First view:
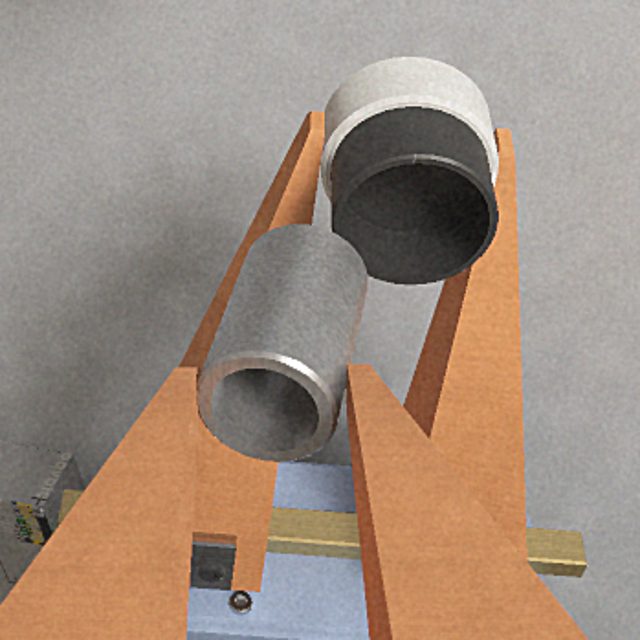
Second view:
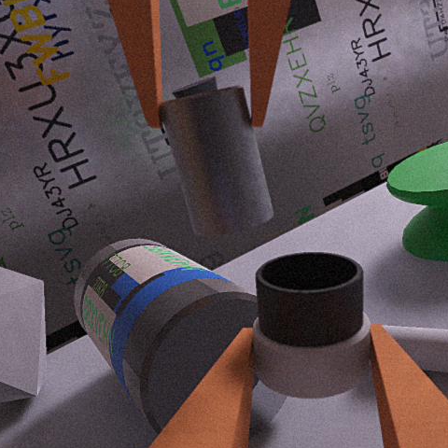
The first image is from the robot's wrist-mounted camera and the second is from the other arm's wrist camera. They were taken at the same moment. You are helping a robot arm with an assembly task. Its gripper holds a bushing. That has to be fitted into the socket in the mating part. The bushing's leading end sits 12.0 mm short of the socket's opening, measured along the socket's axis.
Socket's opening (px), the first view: (414, 224)
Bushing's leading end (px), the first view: (305, 277)
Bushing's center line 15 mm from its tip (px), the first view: (284, 346)
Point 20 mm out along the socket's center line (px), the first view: (424, 320)
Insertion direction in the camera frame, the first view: [0.04, -0.62, 0.79]
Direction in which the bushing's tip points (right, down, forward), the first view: [0.20, -0.53, 0.82]
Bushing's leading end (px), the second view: (234, 223)
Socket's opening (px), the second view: (309, 270)
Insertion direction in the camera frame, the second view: [0.04, 0.93, 0.37]
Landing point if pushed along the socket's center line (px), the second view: (239, 275)
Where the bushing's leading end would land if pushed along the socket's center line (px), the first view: (306, 221)
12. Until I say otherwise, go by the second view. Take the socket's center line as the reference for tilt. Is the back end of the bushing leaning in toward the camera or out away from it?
away
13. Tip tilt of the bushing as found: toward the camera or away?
As found, the tip is tilted 5° toward the camera.
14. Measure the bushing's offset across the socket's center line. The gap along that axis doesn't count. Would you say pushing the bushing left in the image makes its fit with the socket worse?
Yes
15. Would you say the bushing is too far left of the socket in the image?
Yes
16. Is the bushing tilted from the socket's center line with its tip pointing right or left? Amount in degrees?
10 deg right
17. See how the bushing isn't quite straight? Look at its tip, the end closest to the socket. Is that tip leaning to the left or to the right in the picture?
Right
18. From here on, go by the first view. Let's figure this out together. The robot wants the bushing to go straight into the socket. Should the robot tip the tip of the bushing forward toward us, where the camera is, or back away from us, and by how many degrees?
Forward toward us, 6 degrees.
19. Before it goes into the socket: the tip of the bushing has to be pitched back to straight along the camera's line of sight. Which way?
Toward the lens
